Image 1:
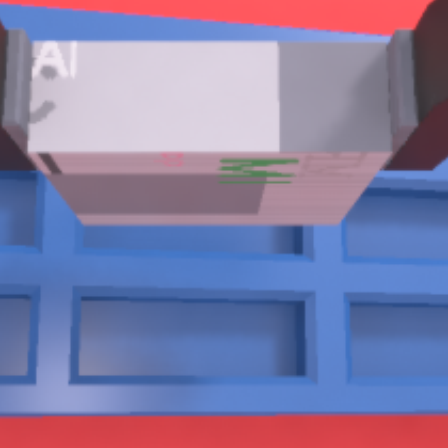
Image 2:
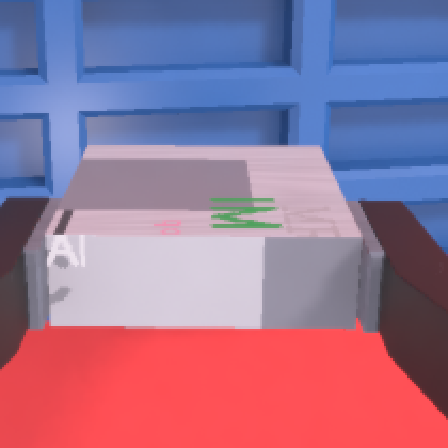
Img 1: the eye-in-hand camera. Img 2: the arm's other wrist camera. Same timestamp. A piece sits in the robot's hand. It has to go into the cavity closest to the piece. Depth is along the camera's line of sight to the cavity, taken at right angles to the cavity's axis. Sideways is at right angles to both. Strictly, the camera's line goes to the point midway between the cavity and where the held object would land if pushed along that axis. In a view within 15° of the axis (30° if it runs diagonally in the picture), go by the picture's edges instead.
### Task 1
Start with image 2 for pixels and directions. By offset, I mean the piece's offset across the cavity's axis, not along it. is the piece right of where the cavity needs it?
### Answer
no
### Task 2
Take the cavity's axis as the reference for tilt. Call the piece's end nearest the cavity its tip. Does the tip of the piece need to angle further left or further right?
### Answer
Further left
